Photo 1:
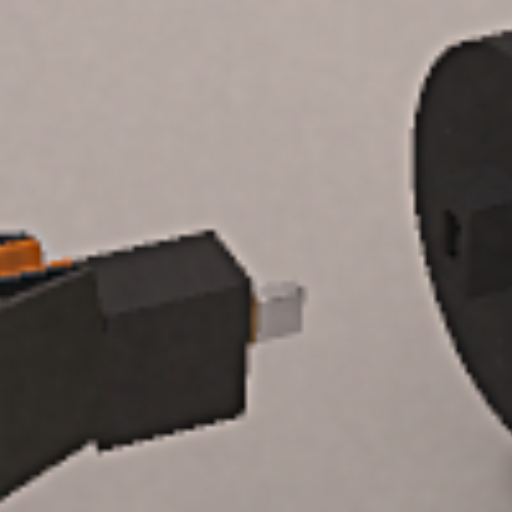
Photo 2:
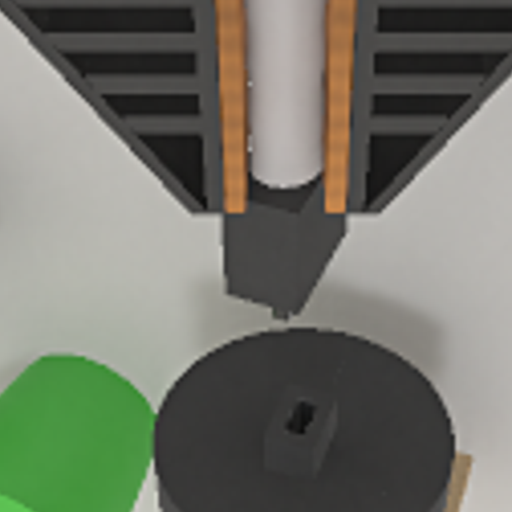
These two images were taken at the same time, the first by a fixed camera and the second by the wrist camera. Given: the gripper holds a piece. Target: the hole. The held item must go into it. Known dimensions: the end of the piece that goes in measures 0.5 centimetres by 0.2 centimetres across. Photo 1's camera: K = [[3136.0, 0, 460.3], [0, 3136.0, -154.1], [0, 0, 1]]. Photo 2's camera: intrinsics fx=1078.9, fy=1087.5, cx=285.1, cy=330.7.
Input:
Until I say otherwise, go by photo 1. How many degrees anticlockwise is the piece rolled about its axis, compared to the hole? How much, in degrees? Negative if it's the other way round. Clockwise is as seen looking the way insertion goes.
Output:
-3
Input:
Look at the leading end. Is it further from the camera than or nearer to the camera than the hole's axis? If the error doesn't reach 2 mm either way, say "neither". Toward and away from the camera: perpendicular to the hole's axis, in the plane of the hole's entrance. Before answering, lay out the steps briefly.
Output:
Photo 1: leading end at (298, 306), hole at (451, 238)
Photo 2: leading end at (288, 306), hole at (301, 416)
Let g be the gap along the axis, d the offset away from photo 1's camera, and s the offset downward in photo 1
s ≈ 2.4 mm
In photo 1 it looks 15.1 mm out along the axis: 0.91 g + 0.41 d = 15.1
In photo 2 it looks -1.8 mm across the axis (right is positive): 0.95 d - 0.31 s = -1.8
Solving: g = 17.1 mm, d = -1.1 mm
Answer: neither
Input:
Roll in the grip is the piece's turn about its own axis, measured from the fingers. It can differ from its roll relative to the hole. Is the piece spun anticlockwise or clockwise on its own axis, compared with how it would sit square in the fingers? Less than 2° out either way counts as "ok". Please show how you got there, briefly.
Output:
Across its leading end, its midline runs from (296, 328) to (299, 283)
Square in the fingers, that would run from (301, 332) to (295, 279)
So it's rolled about 23° clockwise
Answer: Clockwise
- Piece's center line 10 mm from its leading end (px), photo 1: (198, 329)
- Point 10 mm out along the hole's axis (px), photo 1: (356, 263)
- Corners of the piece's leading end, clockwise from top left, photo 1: (295, 277), (304, 290), (301, 334), (291, 322)
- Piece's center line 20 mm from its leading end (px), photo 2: (287, 170)
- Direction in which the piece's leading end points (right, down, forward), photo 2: [0.01, 0.70, 0.72]
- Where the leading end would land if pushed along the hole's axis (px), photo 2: (287, 404)
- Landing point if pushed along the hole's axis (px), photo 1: (462, 262)
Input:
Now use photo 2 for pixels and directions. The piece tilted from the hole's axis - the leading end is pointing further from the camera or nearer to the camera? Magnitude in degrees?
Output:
2° further
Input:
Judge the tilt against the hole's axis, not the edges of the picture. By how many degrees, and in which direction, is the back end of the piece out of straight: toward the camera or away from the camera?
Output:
2°, toward the camera
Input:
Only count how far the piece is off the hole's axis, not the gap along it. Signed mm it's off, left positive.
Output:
1.8 mm
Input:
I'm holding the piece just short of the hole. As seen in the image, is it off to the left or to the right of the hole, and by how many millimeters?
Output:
To the left, 1.8 mm
